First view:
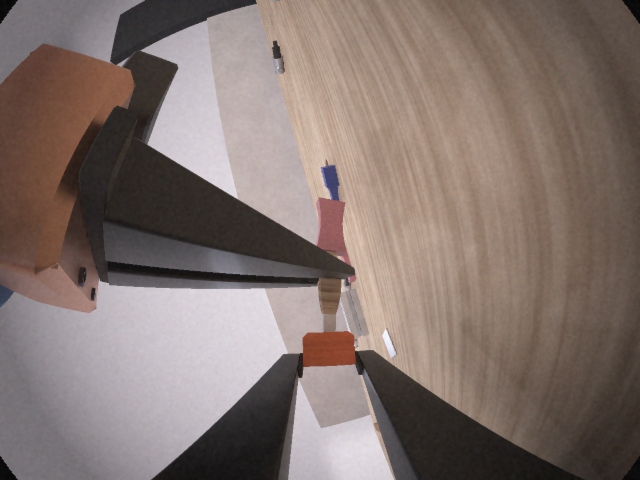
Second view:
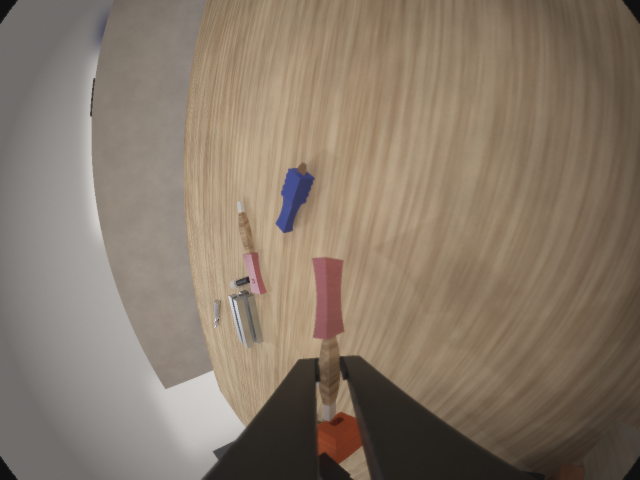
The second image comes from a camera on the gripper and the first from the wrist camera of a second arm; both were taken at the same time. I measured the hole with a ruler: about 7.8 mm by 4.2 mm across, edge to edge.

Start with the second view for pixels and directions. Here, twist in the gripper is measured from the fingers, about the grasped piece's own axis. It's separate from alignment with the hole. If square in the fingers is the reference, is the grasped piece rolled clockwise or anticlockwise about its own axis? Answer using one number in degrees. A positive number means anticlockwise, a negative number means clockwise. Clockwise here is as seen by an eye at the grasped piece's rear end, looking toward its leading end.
-31
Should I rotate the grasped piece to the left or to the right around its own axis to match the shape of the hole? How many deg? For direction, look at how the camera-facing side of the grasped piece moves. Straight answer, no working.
Left, 15°
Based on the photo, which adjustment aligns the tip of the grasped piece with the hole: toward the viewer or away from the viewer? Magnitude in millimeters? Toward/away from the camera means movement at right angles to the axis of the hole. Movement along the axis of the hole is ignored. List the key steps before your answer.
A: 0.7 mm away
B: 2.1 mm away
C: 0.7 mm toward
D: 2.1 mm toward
The second view: leading end at (329, 418), hole at (336, 421)
The first view: leading end at (328, 332), hole at (330, 332)
Let g be the gap along the axis, d the offset away from the second view's camera, and s the offset to the right in the second view
s ≈ -3.5 mm
In the second view it looks 1.6 mm out along the axis: 0.8 g + 0.61 d + 0.01 s = 1.6
In the first view it looks 0.3 mm out along the axis: 1.0 g - 0.02 d + 0.02 s = 0.3
Solving: g = 0.4 mm, d = 2.1 mm
=> D
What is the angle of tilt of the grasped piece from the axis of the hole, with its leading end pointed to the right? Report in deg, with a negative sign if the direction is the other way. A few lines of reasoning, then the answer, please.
Leading end at (329, 418)
50 mm back along its center line: (329, 327)
If it were straight, that would be at (327, 329)
The difference has a component of 2.0 px to the right
At about 2.19 px/mm, that's 2.0 / 2.19 = 0.9 mm
Its rear end leans asin(0.9 / 50) = 1° that way, so its leading end points to the left
=> -1
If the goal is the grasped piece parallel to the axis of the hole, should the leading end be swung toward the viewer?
No
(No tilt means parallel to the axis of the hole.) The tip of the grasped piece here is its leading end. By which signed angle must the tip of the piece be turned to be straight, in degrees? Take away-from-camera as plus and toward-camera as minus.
+4°
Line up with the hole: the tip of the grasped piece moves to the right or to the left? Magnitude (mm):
Right, 3.5 mm
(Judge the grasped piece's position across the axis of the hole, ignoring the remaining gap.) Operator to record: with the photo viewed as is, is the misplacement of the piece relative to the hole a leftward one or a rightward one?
Leftward
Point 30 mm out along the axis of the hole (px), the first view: (327, 277)
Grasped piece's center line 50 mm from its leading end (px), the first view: (330, 246)
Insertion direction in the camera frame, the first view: [0.03, 0.91, -0.40]
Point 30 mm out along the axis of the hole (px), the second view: (336, 371)
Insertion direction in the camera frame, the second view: [0.03, 0.99, -0.11]
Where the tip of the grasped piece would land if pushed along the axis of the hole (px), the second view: (329, 418)
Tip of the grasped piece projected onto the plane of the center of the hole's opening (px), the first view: (328, 332)
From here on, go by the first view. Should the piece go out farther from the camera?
No
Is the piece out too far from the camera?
Yes
